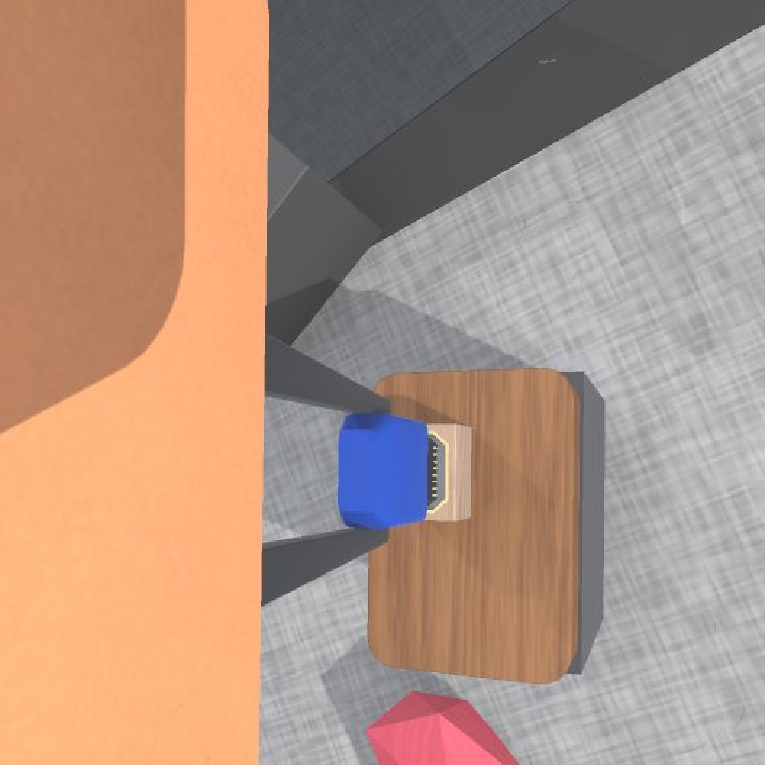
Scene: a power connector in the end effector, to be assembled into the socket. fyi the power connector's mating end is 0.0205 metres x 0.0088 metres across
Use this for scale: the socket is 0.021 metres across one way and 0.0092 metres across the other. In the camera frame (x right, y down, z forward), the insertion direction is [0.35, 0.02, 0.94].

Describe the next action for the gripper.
It's lined up and straight, so guide it straight in.
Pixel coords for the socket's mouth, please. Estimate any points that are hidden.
(429, 472)
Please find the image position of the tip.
(421, 471)
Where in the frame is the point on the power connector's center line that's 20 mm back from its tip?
(396, 471)
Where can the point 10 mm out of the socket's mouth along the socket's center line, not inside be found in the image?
(418, 471)
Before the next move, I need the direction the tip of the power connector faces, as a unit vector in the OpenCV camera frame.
[0.35, 0.02, 0.94]
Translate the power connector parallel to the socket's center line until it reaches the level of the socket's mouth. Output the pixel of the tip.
(429, 471)
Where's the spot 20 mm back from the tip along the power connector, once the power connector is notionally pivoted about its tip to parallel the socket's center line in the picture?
(396, 471)
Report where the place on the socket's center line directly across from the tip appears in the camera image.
(421, 472)
